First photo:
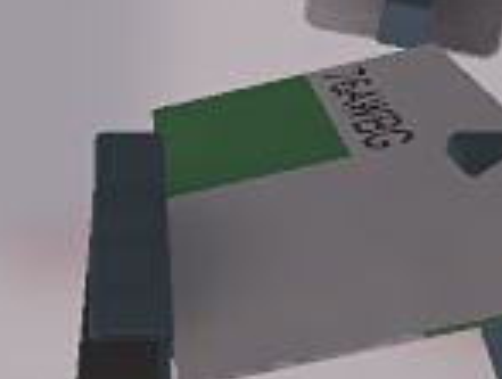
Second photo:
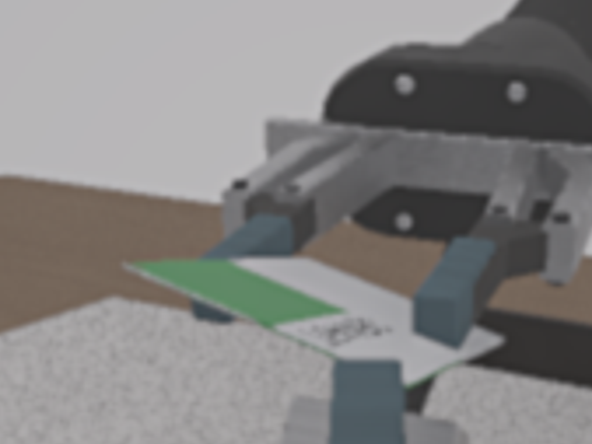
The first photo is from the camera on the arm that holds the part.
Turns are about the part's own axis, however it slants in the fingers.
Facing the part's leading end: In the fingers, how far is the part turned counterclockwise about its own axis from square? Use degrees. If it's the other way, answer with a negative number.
-14

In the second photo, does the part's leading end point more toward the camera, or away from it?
toward

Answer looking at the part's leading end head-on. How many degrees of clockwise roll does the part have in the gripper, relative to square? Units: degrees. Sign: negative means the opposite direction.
14

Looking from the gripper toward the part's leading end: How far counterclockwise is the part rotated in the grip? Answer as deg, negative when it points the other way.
14

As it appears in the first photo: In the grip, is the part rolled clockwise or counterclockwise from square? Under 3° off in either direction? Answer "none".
counterclockwise
